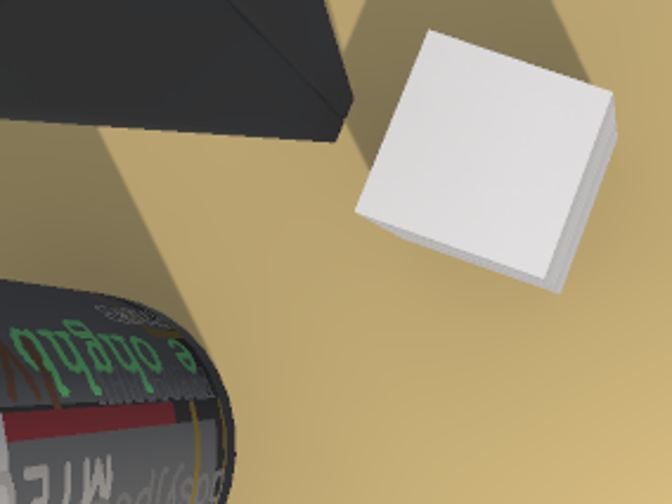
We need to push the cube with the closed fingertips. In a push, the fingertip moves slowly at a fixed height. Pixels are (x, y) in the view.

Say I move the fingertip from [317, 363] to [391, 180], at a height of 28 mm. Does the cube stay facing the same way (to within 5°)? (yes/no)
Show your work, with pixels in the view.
In the view, it goes mostly up.
The center of mass is at [499, 171]. Projected to the push's height, it's at [490, 159].
The push's line passes left of the center of mass.
Pushing up, left of the center of mass, turns it clockwise.
Answer: no
